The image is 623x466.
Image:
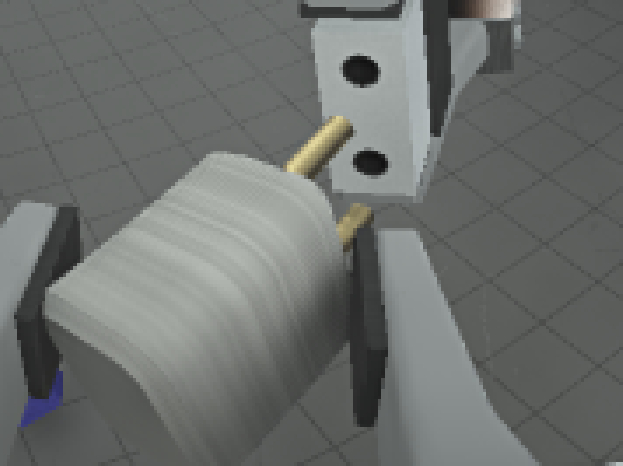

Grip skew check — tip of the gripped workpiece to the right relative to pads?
Yes
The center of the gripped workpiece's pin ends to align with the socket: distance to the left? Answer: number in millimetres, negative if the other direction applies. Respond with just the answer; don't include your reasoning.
1.1
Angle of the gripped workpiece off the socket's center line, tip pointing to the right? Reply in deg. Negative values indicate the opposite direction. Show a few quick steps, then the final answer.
Tip at [354, 170]
50 mm back along its center line: [127, 401]
If it were straight, that would be at [247, 433]
The difference has a component of 127.5 px to the left
At about 8.88 px/mm, that's 127.5 / 8.88 = 14.4 mm
Its back end leans asin(14.4 / 50) = 17° that way, so its tip points to the right
Answer: 17
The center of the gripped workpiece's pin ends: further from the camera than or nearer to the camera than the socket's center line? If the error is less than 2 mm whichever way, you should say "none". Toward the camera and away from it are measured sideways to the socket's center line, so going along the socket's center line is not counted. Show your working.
Tip at [354, 170], socket at [366, 118]
Gap along the axis ≈ 9.3 mm
Pushed straight in, it lands at [367, 134]
Its miss has a component of 14.1 px further from the camera
Scale that way ≈ 4.69 px/mm
Offset = 14.1 / 4.69 = 3.0 mm
Answer: Further
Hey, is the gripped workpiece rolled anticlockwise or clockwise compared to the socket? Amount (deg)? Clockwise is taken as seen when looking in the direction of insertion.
3° anticlockwise
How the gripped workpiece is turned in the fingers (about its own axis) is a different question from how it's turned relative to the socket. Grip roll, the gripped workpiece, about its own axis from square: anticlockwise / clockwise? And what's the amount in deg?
17° anticlockwise
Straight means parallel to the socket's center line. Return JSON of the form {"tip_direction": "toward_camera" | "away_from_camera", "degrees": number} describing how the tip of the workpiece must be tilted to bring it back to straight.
{"tip_direction": "away_from_camera", "degrees": 11}
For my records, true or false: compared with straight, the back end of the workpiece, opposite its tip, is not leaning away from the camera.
False
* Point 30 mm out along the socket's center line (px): [316, 247]
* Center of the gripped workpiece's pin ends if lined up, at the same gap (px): [352, 154]
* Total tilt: 20°
